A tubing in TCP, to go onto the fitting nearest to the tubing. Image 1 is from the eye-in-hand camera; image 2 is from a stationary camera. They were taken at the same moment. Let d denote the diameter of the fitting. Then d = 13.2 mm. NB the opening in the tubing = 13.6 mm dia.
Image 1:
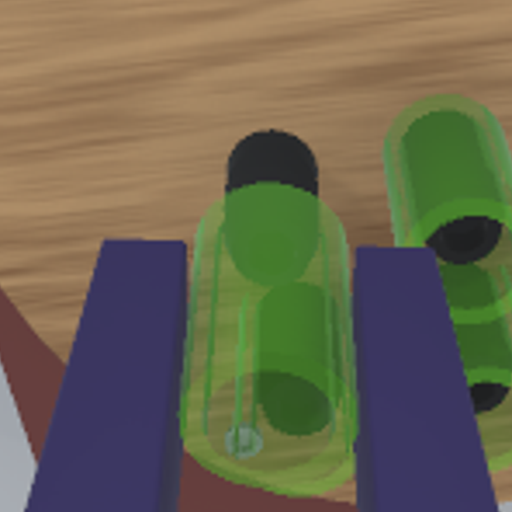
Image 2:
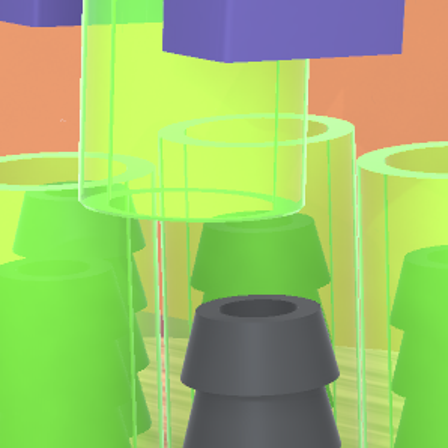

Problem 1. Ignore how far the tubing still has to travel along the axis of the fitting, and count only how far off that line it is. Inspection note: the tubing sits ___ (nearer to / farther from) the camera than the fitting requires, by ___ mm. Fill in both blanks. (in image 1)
Nearer to, 6.3 mm

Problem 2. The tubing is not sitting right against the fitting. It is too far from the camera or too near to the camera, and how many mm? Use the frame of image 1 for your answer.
Too near to the camera, by 6.3 mm.

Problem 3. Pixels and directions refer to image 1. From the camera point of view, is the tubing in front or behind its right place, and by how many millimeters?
In front, 6.3 mm

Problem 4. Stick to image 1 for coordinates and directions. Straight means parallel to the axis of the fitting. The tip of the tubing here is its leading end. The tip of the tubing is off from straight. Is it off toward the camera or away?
toward

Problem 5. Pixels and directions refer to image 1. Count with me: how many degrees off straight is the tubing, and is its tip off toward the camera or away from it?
4 degrees, toward the camera.
